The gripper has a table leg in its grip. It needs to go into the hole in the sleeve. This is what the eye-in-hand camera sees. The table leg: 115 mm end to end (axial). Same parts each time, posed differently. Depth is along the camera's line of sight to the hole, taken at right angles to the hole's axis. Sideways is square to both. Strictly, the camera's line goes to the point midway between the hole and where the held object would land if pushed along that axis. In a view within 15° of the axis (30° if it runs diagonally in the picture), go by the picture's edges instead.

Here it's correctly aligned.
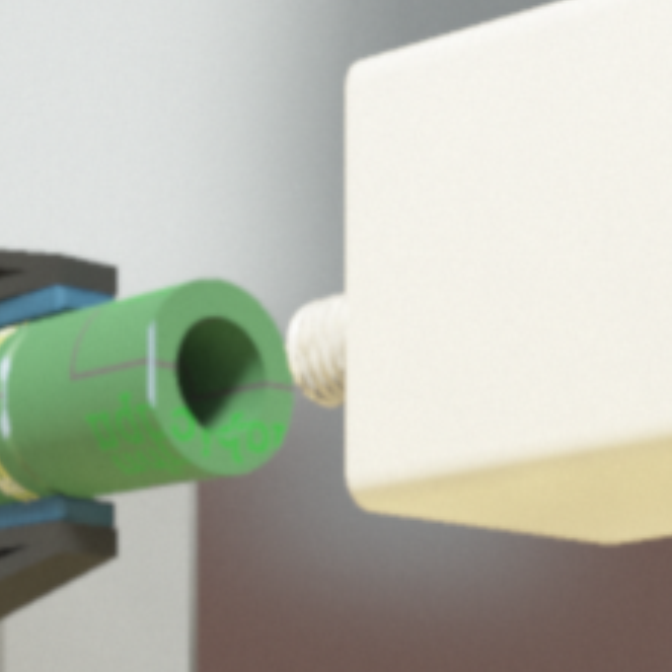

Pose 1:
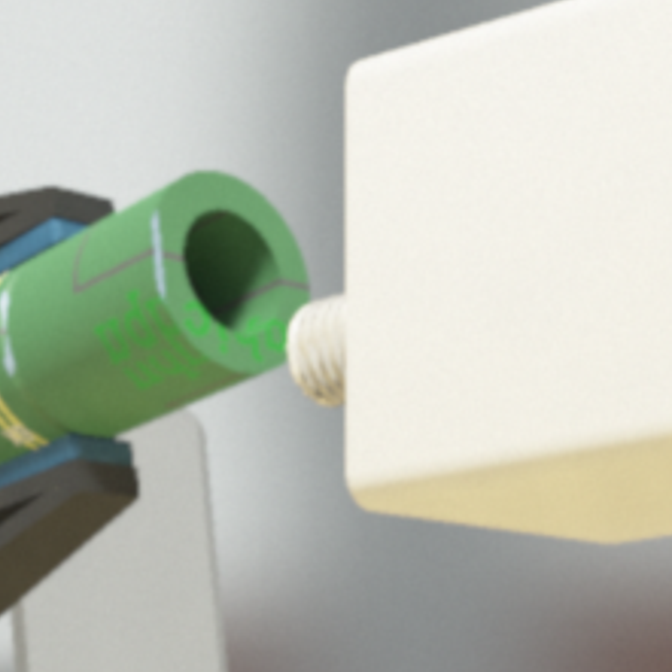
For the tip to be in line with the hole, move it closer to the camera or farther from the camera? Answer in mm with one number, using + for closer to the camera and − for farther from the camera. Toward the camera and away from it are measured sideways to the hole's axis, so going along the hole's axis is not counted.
+2

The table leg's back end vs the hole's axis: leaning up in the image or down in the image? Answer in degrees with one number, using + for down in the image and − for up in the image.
+7.5

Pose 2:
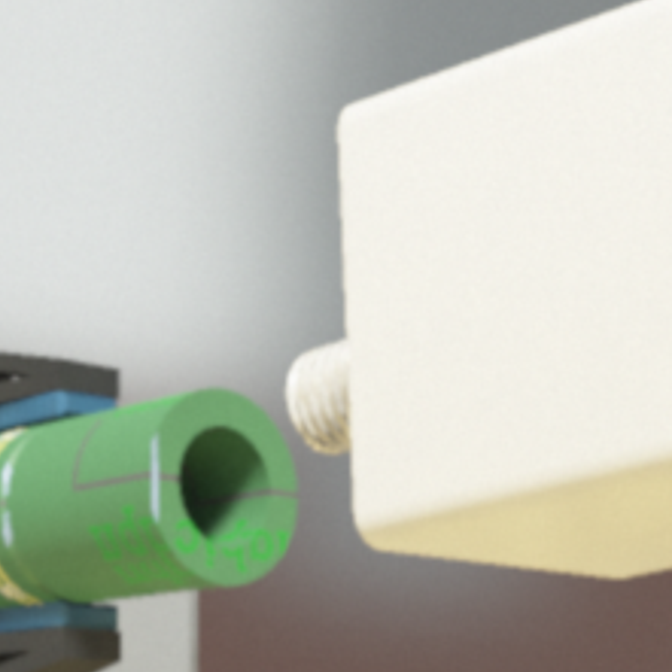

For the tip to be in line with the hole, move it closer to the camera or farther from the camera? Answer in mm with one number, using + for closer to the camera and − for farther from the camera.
+2

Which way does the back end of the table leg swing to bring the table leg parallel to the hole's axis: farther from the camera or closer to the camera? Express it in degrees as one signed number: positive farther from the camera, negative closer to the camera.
-0.8

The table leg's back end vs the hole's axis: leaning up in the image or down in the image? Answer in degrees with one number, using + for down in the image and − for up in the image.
-2.6

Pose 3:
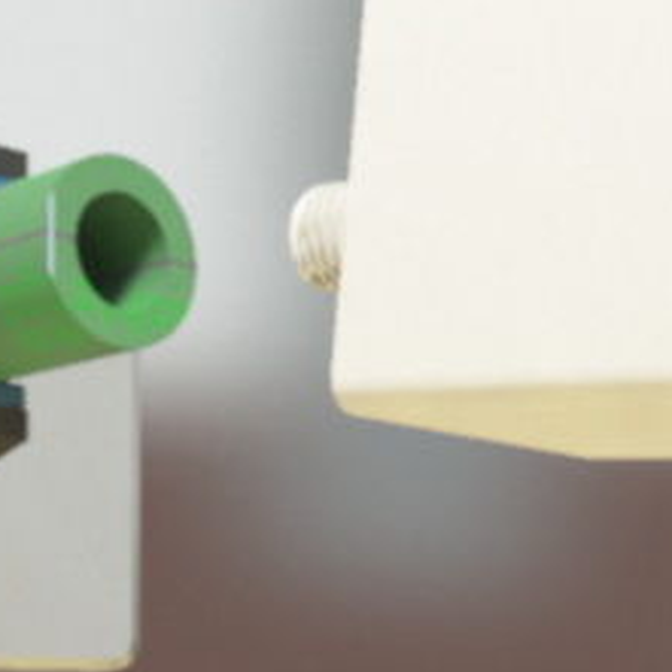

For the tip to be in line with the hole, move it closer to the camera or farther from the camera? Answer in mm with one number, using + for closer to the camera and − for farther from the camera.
+3

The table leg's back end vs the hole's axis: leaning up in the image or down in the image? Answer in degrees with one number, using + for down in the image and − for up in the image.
+7.0

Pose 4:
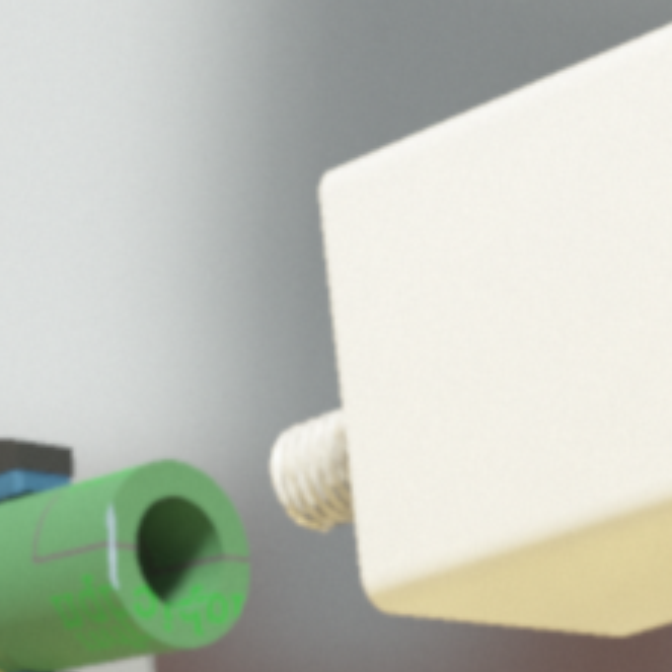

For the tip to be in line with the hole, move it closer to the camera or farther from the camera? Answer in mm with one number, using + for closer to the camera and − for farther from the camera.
-3

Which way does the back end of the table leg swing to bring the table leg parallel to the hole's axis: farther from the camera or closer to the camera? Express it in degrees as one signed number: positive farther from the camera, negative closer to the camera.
-2.3

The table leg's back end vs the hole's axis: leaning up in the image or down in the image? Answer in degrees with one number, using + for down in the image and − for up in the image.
-3.9

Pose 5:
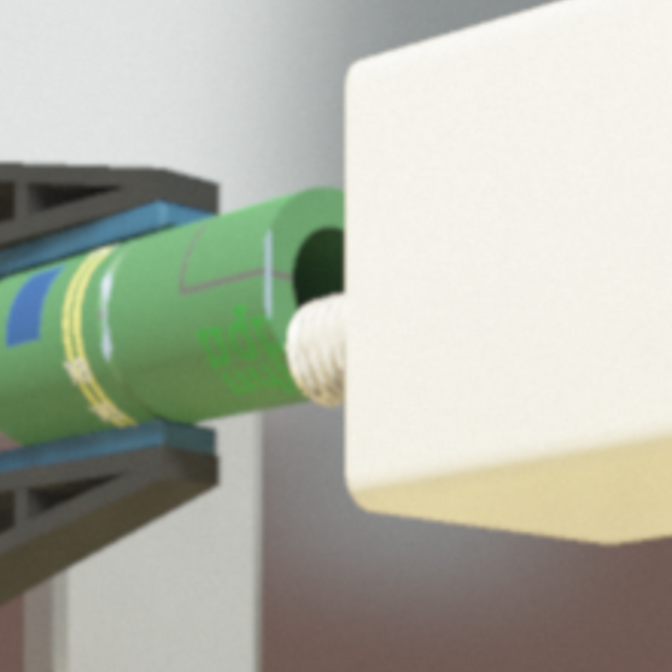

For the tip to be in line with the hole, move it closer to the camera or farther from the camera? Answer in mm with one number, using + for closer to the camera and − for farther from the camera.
-3

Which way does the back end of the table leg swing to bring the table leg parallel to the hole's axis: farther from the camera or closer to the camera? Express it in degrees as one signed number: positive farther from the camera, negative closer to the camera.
0.0

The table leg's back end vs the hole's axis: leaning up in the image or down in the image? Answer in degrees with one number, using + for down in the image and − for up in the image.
0.0

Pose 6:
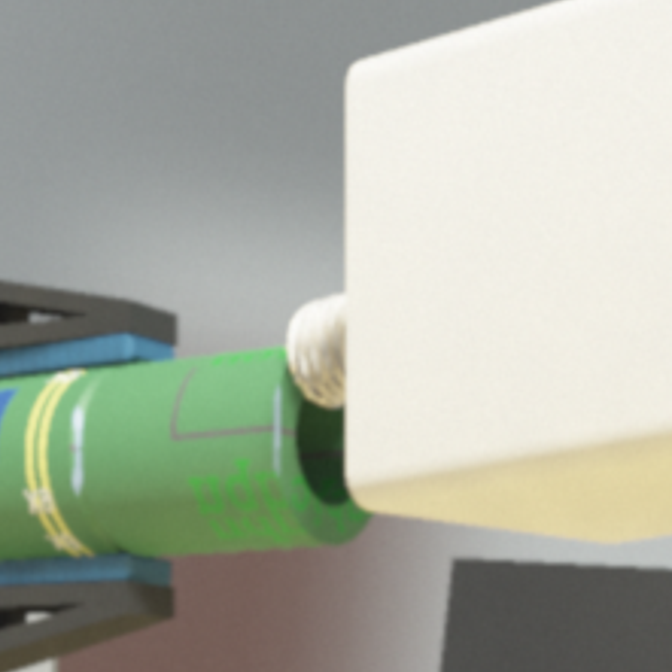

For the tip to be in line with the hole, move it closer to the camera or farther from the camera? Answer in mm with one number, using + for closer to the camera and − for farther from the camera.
-2

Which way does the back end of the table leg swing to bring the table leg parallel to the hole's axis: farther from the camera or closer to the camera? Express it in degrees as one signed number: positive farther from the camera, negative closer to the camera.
+12.0

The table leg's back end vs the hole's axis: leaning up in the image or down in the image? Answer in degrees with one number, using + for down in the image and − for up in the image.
-3.4

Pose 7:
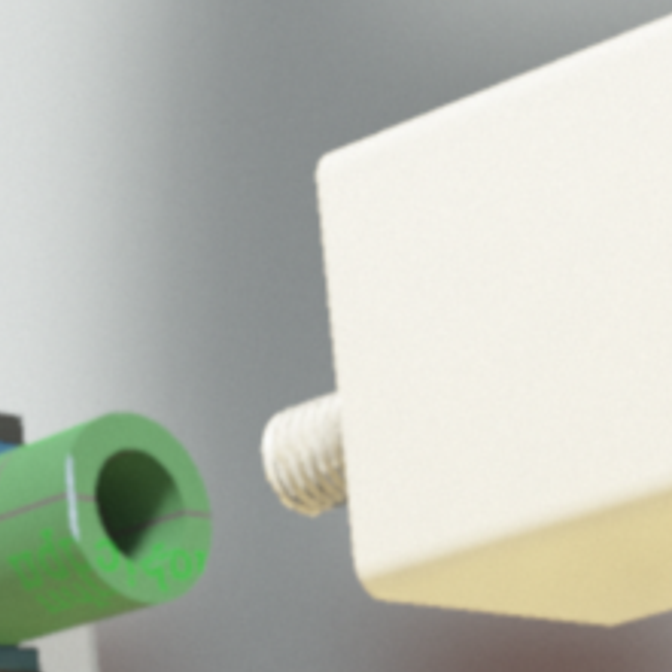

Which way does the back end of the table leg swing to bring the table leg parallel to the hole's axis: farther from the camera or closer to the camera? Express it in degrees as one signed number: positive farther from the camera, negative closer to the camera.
0.0

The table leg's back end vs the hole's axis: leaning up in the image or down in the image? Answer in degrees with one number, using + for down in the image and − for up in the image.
+0.1
